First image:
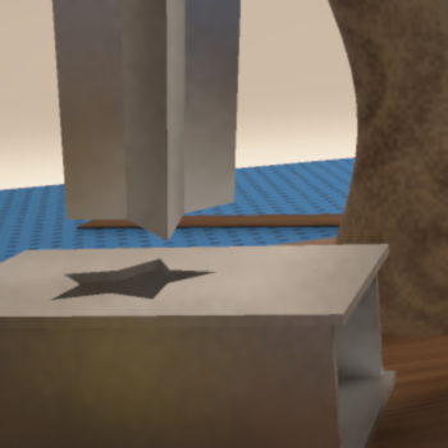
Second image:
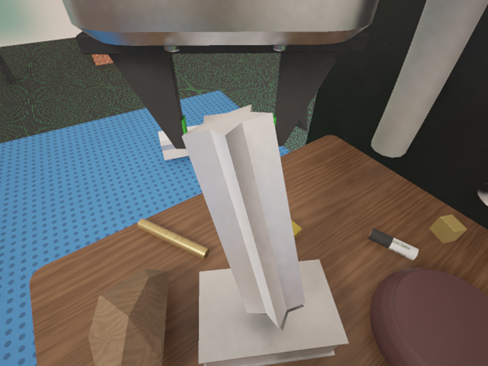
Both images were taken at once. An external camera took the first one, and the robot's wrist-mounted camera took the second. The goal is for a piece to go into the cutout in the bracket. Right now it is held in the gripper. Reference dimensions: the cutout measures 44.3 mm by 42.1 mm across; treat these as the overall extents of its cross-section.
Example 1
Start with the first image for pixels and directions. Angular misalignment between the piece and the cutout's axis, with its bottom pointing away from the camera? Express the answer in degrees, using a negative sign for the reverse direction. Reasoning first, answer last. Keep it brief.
If it were straight, the piece would be seen about 80° from end-on
It's seen about 61° from end-on
Its tail end leans 80 - 61 = 19° towards the camera, so its bottom points away from the camera
So: 19
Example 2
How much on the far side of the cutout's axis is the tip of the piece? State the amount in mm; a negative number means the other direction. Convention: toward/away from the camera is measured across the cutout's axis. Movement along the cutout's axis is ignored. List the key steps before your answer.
The first image: bottom at [146, 197], cutout at [129, 279]
The second image: bottom at [274, 299], cutout at [276, 300]
Let g be the gap along the axis, d the offset away from the first image's camera, and s the offset to the right in the first image
s ≈ 7.1 mm
In the first image it looks 21.3 mm out along the axis: 0.97 g + 0.24 d = 21.3
In the second image it looks -1.6 mm across the axis (right is positive): 0.76 d - 0.65 s = -1.6
Solving: g = 21.0 mm, d = 4.0 mm
So: 4.0
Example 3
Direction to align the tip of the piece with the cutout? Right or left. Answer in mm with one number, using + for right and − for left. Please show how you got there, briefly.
Bottom at [146, 197], cutout at [129, 279]
Gap along the axis ≈ 21.0 mm
Pushed straight in, it lands at [155, 273]
Its miss has a component of 27.2 px right
Scale that way ≈ 3.82 px/mm
Offset = 27.2 / 3.82 = 7.1 mm
So: -7.1
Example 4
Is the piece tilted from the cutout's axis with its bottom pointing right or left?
left
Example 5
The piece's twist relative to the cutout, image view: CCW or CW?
CW
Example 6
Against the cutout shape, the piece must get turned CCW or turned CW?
CCW
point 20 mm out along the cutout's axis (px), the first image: [119, 206]
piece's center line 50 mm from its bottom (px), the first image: [143, 15]
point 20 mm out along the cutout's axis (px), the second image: [279, 290]
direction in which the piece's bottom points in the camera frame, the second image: [0.23, 0.84, 0.49]
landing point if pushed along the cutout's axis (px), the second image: [272, 309]
